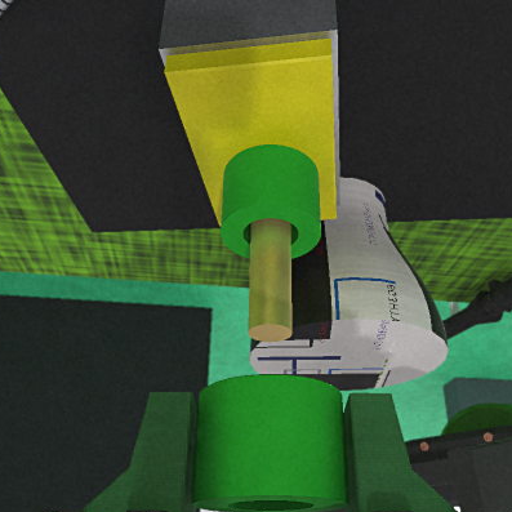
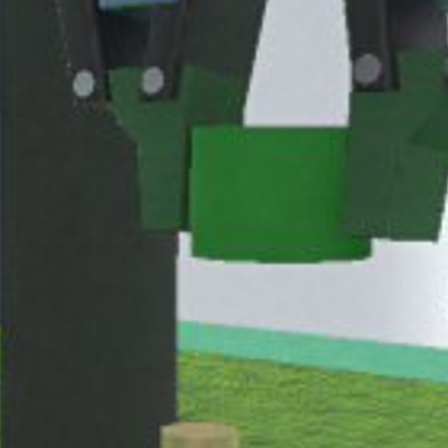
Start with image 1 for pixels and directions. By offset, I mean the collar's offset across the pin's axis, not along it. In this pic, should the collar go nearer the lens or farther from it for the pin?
Farther
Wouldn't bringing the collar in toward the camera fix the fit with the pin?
No
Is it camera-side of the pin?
Yes.
